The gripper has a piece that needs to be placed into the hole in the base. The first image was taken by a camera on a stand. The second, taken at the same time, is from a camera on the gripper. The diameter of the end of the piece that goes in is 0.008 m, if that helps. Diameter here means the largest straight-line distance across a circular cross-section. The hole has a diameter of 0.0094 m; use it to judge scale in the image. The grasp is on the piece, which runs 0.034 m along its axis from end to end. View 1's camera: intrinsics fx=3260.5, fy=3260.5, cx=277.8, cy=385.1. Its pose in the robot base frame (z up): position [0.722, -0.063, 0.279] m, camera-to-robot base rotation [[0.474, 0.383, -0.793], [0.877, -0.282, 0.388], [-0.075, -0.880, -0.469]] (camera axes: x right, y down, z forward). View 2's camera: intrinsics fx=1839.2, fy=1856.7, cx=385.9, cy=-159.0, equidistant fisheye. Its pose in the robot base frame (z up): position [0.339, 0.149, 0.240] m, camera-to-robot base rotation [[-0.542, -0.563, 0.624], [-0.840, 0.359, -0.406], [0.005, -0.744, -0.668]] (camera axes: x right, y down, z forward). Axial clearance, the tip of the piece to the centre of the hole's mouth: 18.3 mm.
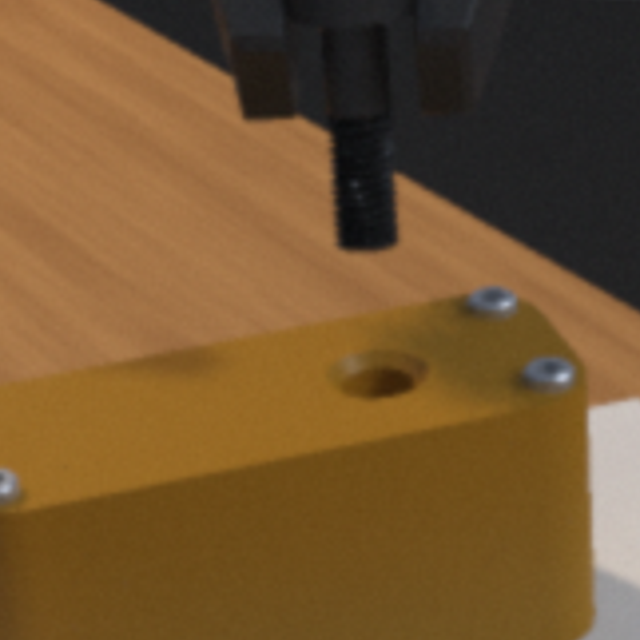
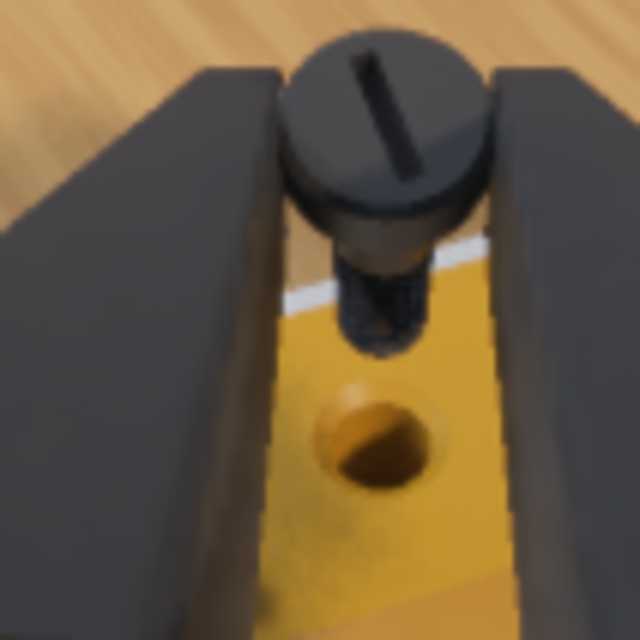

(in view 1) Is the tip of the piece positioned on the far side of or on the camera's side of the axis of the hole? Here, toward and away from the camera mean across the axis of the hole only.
Camera's side

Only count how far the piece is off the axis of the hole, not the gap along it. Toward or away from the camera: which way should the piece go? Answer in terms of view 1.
Away from the camera
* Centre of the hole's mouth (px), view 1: (377, 374)
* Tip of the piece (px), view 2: (381, 317)

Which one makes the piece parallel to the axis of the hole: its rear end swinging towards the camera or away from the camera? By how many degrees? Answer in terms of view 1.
10° towards

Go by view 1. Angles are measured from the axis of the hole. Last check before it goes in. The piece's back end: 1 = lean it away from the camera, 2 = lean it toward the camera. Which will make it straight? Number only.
2
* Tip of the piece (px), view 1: (367, 244)
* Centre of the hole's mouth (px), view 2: (381, 437)
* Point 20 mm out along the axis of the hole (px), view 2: (382, 317)
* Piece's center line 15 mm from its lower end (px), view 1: (359, 122)
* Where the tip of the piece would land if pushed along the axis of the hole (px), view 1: (376, 378)
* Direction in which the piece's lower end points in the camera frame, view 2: [-0.01, 0.62, 0.79]
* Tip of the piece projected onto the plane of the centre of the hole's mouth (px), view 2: (381, 426)
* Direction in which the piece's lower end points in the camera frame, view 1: [0.07, 0.95, 0.31]
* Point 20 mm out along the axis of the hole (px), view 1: (366, 227)
